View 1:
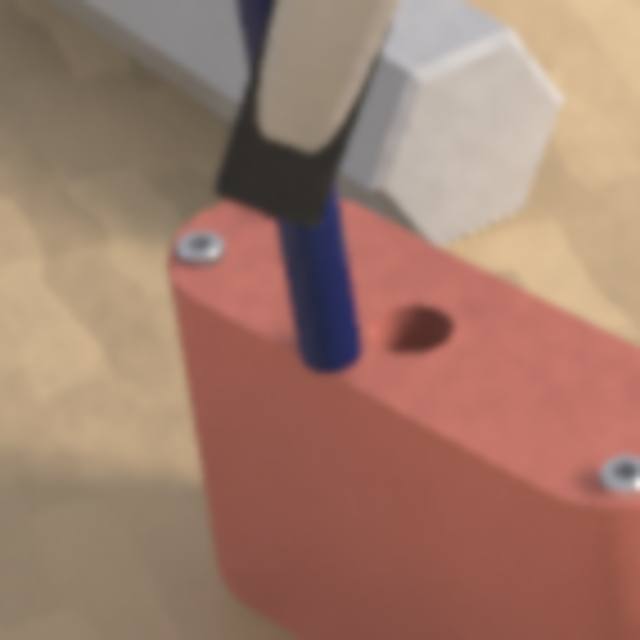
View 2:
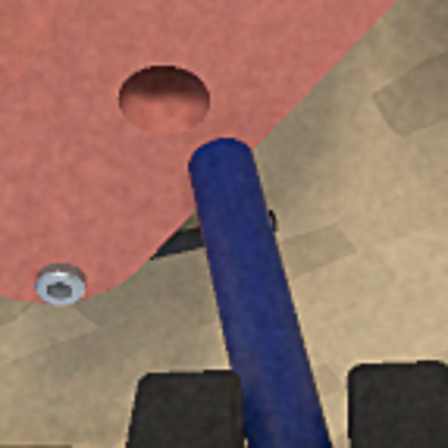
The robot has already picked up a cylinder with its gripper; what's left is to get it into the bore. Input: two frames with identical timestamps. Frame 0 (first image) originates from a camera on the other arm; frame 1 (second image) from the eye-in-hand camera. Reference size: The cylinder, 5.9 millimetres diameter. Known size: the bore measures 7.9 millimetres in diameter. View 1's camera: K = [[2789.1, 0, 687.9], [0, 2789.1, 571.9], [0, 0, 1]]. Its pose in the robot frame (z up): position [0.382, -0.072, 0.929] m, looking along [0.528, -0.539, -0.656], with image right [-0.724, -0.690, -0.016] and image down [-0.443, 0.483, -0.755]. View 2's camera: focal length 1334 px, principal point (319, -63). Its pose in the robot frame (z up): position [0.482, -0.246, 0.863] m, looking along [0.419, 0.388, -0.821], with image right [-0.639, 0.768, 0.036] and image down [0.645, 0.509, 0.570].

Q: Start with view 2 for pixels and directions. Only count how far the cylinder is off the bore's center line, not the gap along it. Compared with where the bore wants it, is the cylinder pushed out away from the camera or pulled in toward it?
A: Pushed out

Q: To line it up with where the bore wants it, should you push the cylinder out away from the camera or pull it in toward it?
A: Pull in

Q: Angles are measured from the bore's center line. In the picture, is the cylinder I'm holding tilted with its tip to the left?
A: Yes

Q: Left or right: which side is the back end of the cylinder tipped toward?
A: Right

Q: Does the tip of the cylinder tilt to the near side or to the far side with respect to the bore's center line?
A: Far side

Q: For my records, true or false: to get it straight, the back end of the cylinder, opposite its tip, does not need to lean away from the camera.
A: False

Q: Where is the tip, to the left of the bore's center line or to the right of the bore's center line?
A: Right

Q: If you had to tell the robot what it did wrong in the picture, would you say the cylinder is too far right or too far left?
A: I'd say it's too far right.

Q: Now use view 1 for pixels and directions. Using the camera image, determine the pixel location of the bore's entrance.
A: (412, 329)

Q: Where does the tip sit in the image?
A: (330, 350)

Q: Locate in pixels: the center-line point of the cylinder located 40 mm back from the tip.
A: (274, 12)

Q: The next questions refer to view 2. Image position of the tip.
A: (221, 163)

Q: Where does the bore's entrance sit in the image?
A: (164, 100)

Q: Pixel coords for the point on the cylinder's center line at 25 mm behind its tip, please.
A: (277, 396)

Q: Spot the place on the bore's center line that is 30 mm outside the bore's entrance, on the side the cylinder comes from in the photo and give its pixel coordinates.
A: (137, 400)

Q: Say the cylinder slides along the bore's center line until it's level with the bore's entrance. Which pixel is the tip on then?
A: (221, 157)

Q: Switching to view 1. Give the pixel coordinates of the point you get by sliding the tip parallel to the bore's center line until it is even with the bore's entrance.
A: (331, 356)

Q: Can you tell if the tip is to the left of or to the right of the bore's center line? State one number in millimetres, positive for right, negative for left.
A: -8

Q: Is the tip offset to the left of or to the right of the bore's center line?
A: Left

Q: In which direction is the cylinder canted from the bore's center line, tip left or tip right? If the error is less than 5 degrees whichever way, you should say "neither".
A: neither
